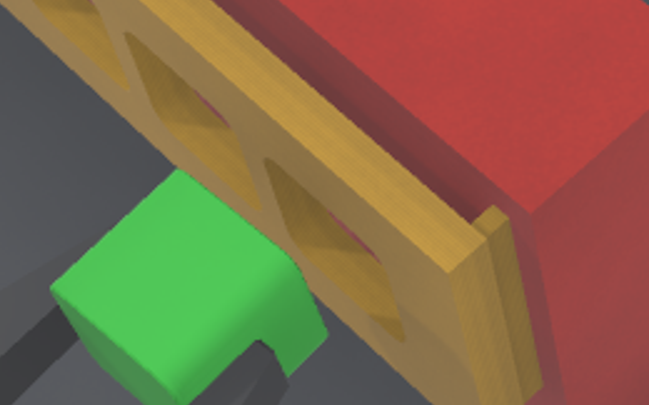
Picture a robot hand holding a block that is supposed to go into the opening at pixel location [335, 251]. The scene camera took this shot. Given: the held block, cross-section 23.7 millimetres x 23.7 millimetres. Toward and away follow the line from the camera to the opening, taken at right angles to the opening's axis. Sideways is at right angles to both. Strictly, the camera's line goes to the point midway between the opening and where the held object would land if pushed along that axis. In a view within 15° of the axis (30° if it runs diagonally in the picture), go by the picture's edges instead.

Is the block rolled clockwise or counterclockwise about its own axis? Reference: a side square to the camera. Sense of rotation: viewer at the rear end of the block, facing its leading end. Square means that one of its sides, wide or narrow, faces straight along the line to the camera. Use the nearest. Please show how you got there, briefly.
Across its leading end, its midline runs from [194, 204] to [316, 302]
Square to the camera, that would run from [191, 189] to [317, 316]
So it's rolled about 29° counterclockwise
Answer: counterclockwise
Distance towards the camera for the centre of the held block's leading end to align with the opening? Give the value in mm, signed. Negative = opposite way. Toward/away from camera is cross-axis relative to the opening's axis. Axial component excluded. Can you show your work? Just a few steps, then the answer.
Leading end at [254, 252], opening at [335, 251]
Gap along the axis ≈ 10.3 mm
Pushed straight in, it lands at [314, 202]
Its miss has a component of 15.5 px towards the camera
Scale that way ≈ 1.75 px/mm
Offset = 15.5 / 1.75 = 8.9 mm
Answer: -8.9
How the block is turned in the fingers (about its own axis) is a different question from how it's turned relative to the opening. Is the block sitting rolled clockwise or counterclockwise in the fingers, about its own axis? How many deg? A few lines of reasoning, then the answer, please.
Across its leading end, its midline runs from [194, 204] to [316, 302]
Square in the fingers, that would run from [194, 204] to [316, 302]
So it's rolled about 0°
Answer: 0 degrees
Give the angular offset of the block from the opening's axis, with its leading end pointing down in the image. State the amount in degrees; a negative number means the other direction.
-5
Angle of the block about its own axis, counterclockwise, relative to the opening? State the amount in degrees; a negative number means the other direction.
-1
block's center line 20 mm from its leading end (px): [139, 363]
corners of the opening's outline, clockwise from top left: [258, 146], [382, 259], [410, 353], [292, 244]
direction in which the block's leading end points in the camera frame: [0.63, -0.63, 0.46]
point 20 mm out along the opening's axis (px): [220, 348]
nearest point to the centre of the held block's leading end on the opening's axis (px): [276, 300]
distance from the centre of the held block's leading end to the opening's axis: 11.2 mm
